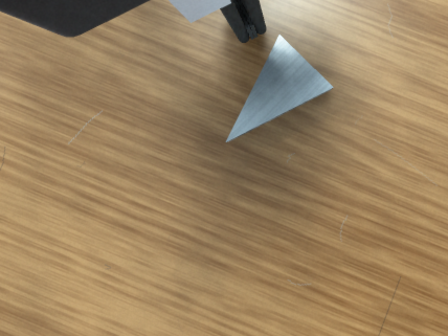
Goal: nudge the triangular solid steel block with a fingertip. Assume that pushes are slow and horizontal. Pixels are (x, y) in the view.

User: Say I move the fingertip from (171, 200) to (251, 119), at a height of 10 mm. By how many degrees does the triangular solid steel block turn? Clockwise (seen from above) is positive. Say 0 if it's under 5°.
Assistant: 0
